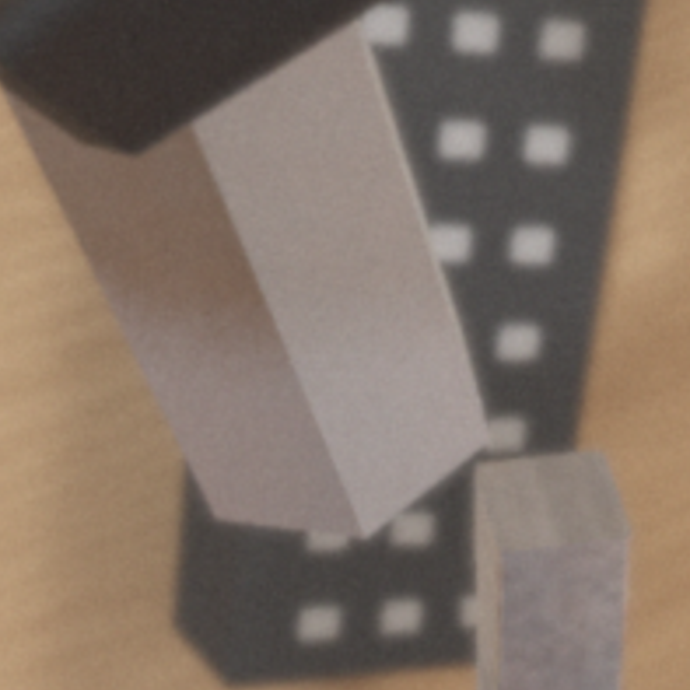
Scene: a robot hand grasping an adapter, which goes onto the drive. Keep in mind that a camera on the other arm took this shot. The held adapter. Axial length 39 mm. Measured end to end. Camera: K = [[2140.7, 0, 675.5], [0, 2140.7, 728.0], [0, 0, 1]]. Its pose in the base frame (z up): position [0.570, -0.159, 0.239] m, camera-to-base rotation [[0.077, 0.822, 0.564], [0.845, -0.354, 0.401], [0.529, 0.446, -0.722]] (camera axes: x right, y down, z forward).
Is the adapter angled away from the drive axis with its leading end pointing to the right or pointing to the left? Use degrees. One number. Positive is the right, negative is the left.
13

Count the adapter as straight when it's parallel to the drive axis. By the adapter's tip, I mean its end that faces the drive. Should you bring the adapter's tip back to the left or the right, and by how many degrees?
The left, 13°

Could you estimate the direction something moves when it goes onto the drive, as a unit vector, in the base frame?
[0.97, 0.00, -0.26]

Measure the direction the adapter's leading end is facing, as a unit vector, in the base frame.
[0.94, 0.25, -0.25]

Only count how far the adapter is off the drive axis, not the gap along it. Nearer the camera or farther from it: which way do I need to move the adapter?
Farther from it.

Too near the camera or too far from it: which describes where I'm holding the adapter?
Too near the camera.

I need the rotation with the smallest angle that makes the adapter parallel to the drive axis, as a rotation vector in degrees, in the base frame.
[-4, 0, -14]

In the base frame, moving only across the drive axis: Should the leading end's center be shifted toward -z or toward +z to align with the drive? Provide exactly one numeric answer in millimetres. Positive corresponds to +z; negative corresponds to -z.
2.3

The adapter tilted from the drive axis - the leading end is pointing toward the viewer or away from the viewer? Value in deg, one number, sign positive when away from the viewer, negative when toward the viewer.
7

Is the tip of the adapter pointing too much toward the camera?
No

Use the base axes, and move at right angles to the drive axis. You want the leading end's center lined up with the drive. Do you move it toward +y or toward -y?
+y

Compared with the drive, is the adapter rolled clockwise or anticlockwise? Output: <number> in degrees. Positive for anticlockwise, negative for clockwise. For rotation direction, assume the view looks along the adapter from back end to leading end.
-1
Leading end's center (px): (343, 427)
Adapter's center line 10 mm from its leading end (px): (273, 255)
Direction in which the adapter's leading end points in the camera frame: [0.15, 0.57, 0.81]
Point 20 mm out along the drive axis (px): (562, 117)
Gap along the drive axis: 6.1 mm
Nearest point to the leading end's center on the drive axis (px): (555, 395)
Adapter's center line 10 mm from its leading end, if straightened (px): (330, 231)
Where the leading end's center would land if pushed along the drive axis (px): (350, 532)
